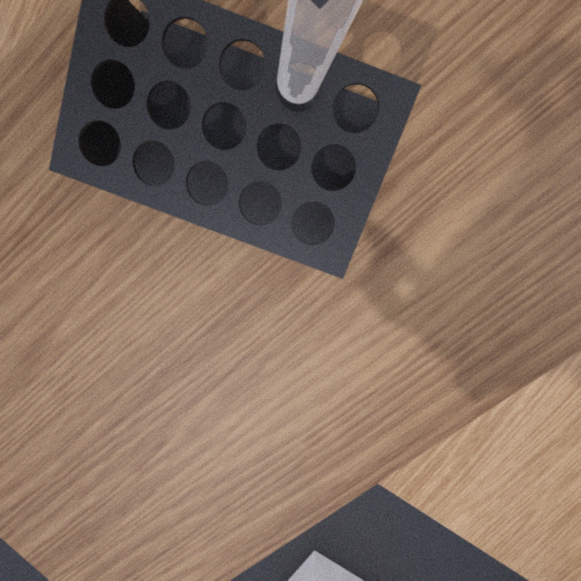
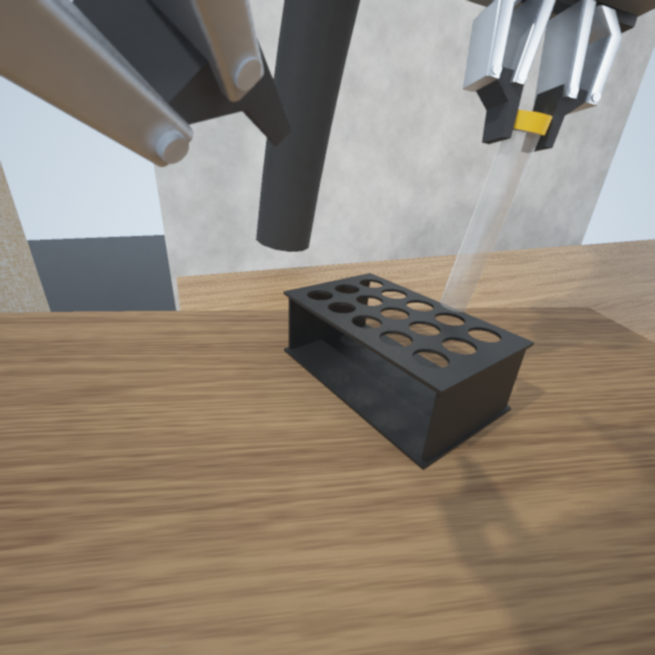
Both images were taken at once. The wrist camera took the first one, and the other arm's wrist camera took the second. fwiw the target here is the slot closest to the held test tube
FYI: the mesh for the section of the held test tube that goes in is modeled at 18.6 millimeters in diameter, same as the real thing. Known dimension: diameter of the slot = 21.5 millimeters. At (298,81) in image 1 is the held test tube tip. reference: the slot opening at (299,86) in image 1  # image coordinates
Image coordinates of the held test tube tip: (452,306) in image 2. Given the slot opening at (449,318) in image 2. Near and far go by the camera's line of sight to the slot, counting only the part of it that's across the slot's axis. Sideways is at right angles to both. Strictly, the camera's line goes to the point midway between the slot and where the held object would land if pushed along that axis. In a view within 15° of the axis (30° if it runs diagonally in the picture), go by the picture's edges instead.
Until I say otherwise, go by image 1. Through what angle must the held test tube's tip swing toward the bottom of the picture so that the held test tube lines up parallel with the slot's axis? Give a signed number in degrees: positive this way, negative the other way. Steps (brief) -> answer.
Tip at (298,81)
50 mm back along its center line: (312,34)
If it were straight, that would be at (290,39)
The difference has a component of 4.8 px toward the top of the picture
At about 3.5 px/mm, that's 4.8 / 3.5 = 1.4 mm
Its top leans asin(1.4 / 50) = 2° that way, so its tip points toward the bottom of the picture
So: -2
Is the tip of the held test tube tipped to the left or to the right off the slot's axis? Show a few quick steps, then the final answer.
Tip at (298,81)
50 mm back along its center line: (312,34)
If it were straight, that would be at (290,39)
The difference has a component of 22.3 px to the right
At about 3.11 px/mm, that's 22.3 / 3.11 = 7.2 mm
Its top leans asin(7.2 / 50) = 8° that way, so its tip points to the left
So: Left
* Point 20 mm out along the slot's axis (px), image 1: (296,74)
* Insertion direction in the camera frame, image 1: [0.06, -0.24, 0.97]
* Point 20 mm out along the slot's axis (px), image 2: (455,293)
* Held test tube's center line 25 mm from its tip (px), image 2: (465,274)
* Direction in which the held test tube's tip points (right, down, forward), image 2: [-0.18, 0.85, 0.50]
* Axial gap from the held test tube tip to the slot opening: 9.3 mm
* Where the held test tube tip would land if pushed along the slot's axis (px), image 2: (449,318)
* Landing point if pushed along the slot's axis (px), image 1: (299,86)
